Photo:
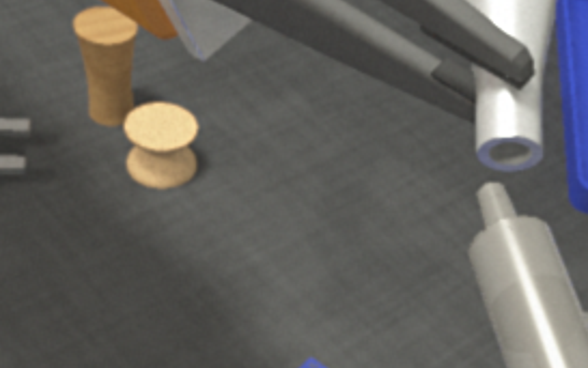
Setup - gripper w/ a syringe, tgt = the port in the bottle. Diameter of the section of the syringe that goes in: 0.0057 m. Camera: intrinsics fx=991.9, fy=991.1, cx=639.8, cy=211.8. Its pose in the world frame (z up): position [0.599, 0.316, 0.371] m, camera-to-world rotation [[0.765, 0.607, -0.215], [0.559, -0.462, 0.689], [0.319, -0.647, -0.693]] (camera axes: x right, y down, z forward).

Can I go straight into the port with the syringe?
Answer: Not yet. Tilt the syringe's tail end 15 degrees left and 9 degrees to the far side, pivoting on its leading end. Move the syringe 3.5 mm right. Then push it straight in.

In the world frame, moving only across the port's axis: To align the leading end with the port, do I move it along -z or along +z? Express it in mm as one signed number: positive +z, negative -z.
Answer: 0.5

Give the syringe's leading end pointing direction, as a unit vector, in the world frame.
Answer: [-0.85, 0.53, -0.01]

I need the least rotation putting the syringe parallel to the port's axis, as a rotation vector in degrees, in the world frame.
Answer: [7, 10, -13]

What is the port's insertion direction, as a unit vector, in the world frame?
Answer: [-0.69, 0.69, 0.20]
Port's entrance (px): (510, 153)
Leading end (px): (490, 191)
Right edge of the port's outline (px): (531, 153)
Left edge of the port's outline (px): (488, 153)
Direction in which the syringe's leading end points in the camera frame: [-0.36, -0.75, 0.55]
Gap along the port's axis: 7.9 mm
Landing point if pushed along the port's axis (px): (490, 152)
